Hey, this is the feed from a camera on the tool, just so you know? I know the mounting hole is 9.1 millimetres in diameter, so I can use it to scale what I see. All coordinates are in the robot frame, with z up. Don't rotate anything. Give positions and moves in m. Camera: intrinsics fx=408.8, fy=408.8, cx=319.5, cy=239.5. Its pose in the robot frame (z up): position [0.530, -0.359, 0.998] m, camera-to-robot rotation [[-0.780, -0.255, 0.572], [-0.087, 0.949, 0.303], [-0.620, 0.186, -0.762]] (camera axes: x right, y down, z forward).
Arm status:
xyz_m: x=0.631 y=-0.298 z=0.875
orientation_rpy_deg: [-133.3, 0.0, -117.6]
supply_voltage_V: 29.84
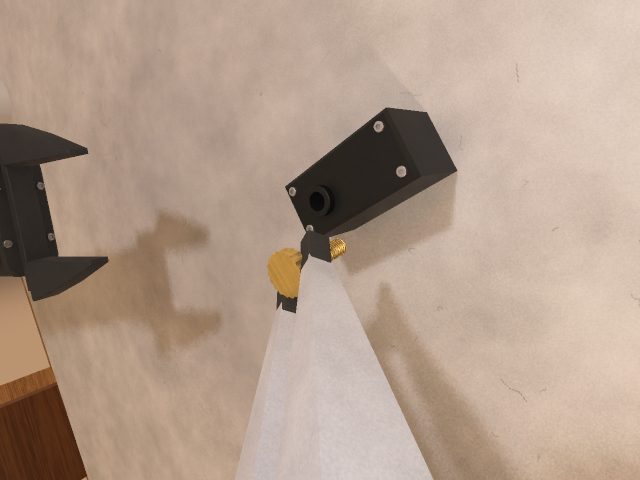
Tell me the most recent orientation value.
[-133.3, 0.0, -117.6]
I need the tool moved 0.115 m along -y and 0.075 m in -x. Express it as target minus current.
x=-0.075 y=-0.115 z=0.000
